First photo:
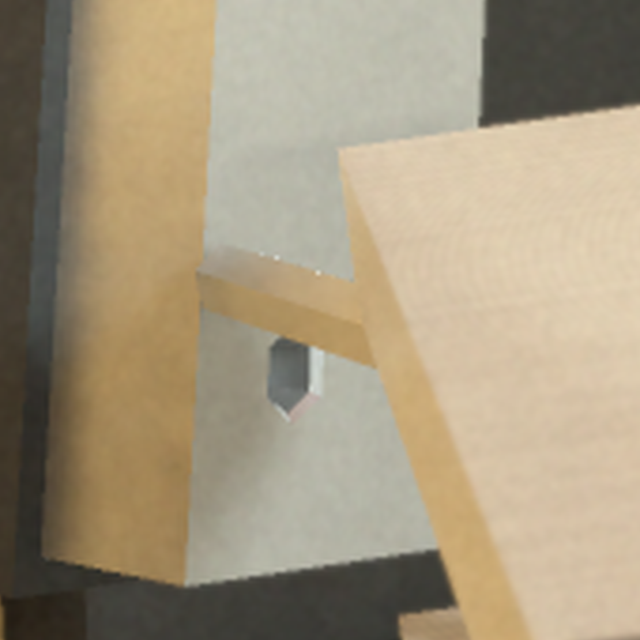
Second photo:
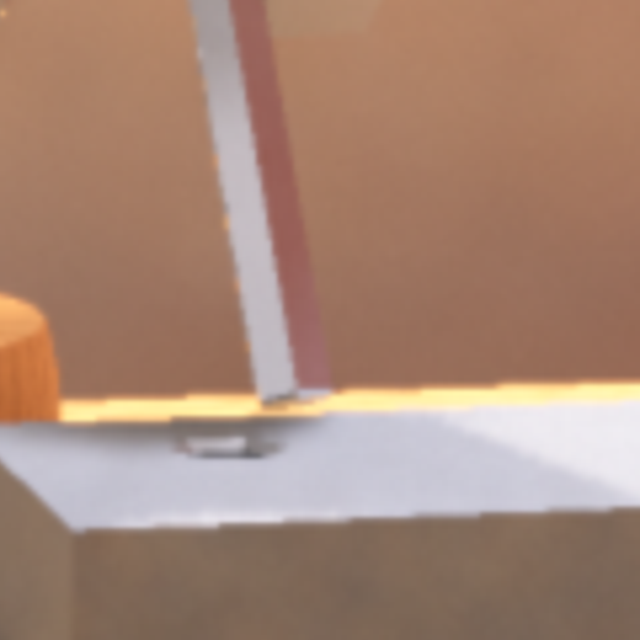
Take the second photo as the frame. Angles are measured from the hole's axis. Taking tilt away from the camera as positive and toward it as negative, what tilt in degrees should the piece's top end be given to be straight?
-19°
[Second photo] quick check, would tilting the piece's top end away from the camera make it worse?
yes
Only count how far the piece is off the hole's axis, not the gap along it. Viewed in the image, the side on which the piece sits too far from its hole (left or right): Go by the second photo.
Right
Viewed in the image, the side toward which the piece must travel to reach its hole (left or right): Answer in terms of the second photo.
Left
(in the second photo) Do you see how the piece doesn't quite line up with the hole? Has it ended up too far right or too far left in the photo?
It's ended up too far right.
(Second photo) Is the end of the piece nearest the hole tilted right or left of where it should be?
right
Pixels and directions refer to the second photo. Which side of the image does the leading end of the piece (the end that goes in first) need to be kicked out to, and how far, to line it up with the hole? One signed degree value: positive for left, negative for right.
10°
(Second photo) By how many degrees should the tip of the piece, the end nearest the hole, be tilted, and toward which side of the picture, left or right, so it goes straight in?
10° to the left
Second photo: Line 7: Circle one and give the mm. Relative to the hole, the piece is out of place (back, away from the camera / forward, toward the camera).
Back, away from the camera, 12.1 mm
